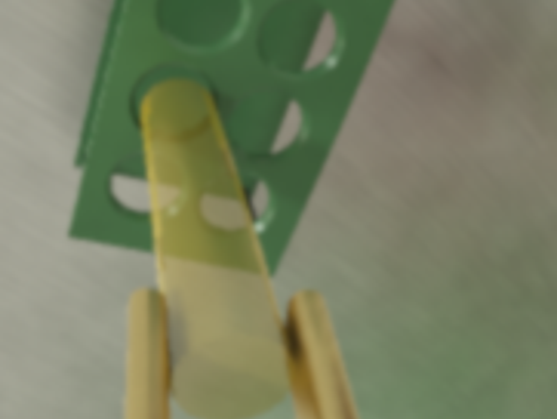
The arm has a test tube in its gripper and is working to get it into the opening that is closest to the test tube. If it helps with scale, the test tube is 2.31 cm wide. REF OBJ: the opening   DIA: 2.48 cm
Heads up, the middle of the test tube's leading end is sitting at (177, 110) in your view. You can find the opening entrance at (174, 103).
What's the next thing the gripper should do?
Move the test tube 0.7 mm left and 2.0 mm to the near side. Then push it straight in.

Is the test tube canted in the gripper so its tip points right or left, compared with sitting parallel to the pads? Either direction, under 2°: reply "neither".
left
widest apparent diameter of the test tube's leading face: 65 px
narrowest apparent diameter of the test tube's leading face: 59 px
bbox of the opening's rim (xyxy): [135, 68, 212, 138]
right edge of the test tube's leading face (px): (209, 104)
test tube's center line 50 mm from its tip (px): (195, 190)
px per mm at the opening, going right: 3.2
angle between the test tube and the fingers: 3°
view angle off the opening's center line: 24°
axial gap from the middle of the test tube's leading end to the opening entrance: 1.2 mm
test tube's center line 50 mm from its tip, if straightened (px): (194, 190)
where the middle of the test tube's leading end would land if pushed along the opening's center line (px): (177, 109)
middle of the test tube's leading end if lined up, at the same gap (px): (174, 105)
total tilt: 0°
